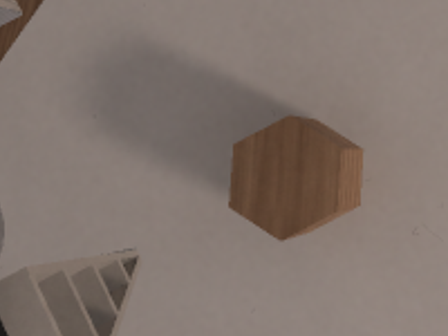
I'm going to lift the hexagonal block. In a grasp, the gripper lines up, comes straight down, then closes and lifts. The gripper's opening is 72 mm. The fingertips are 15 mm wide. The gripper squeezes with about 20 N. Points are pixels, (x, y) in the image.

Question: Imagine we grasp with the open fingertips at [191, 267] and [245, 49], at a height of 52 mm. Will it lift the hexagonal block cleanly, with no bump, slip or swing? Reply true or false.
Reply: false
